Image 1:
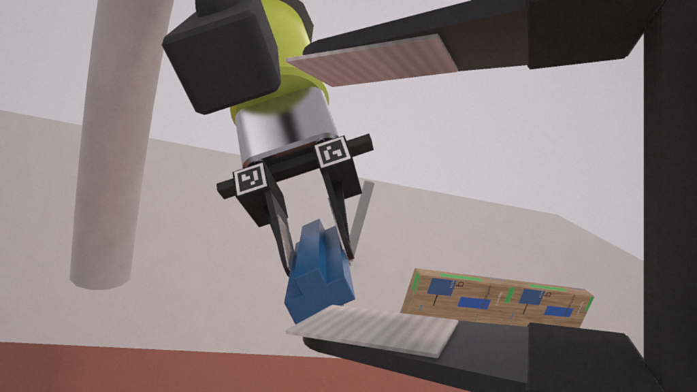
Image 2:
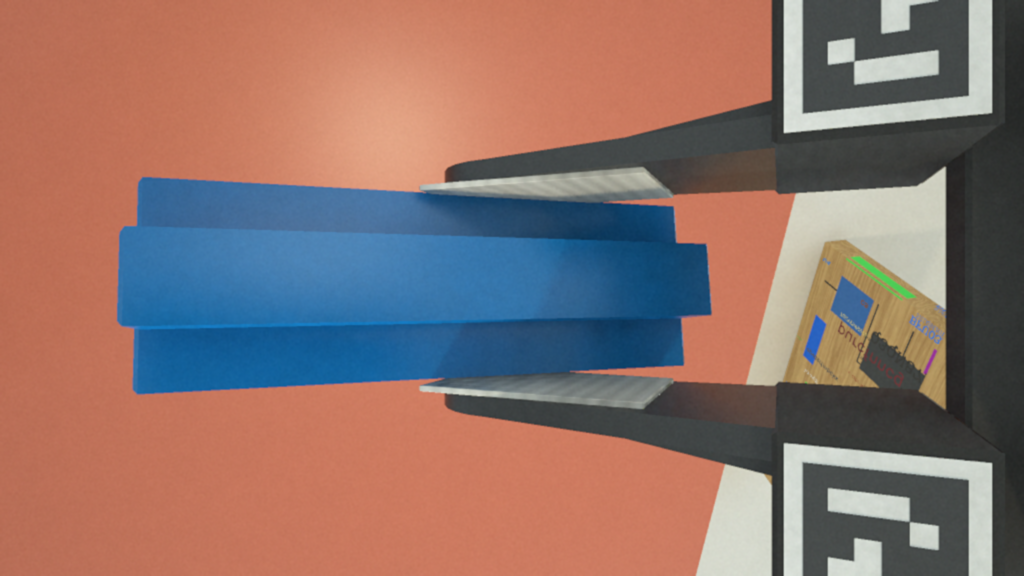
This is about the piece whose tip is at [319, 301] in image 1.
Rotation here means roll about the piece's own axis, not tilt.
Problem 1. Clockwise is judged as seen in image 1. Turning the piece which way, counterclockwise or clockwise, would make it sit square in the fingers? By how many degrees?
6.1° clockwise
